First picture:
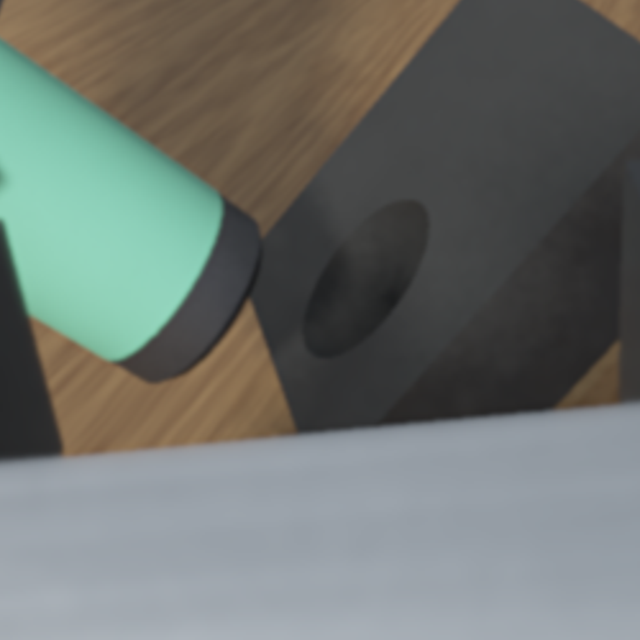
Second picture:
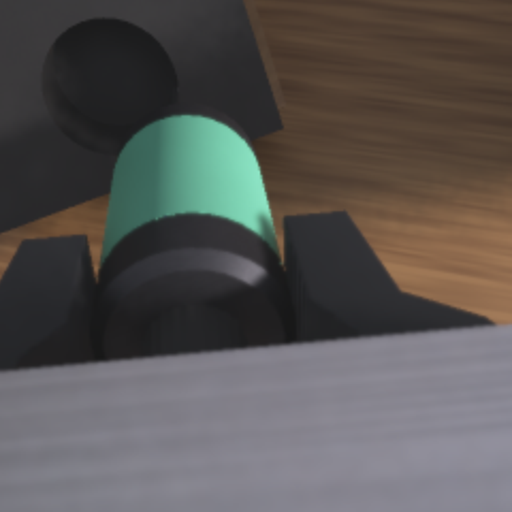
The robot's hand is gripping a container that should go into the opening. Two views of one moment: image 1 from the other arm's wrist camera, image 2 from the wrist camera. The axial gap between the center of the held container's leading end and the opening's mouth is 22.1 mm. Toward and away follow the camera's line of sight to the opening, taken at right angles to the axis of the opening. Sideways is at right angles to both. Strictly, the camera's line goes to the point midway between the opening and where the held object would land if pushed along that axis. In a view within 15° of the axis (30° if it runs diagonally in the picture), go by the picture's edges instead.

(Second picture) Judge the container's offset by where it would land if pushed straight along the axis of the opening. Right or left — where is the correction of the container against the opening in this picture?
Left
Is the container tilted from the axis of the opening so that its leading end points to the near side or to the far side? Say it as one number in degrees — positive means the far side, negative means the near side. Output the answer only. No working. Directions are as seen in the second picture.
0
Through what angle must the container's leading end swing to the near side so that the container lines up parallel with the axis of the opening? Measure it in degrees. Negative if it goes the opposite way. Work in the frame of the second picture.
0
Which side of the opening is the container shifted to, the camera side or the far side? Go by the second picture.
The far side, 7.3 mm.
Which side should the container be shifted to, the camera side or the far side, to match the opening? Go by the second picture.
The camera side, 7.3 mm.
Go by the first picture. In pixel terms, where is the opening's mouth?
[363, 277]
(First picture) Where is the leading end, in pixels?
[208, 305]
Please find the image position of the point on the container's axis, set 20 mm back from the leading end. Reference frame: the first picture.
[94, 231]
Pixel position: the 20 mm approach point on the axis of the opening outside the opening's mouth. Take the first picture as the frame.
[267, 208]
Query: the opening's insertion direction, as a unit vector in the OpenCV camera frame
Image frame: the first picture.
[0.72, 0.48, 0.51]
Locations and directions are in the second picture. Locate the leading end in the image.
[186, 170]
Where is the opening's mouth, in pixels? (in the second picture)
[110, 90]
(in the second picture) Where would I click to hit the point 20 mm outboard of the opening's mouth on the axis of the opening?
[104, 122]
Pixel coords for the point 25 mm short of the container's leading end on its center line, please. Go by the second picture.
[189, 227]
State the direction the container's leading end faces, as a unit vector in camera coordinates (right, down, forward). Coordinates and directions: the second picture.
[-0.07, -0.60, 0.80]
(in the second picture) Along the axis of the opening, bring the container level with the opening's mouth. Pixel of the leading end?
[185, 131]
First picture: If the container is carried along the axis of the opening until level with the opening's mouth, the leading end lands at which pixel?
[321, 379]
